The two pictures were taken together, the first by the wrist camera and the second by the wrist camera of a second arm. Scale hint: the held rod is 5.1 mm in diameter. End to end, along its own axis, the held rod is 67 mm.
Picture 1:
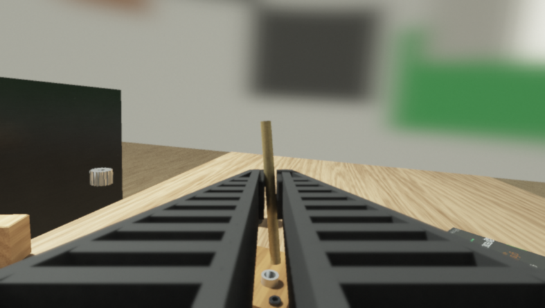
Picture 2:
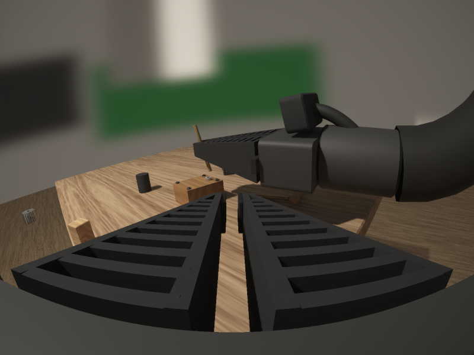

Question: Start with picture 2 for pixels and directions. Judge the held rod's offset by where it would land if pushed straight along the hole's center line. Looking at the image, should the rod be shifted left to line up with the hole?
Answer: Yes

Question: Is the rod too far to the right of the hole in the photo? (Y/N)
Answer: Y

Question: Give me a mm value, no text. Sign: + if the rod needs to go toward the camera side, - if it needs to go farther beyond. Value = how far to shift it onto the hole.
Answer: -1.0

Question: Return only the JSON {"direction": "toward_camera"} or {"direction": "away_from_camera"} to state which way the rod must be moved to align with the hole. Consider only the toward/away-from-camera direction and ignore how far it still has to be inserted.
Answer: {"direction": "away_from_camera"}

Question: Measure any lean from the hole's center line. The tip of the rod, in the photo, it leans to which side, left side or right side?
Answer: right
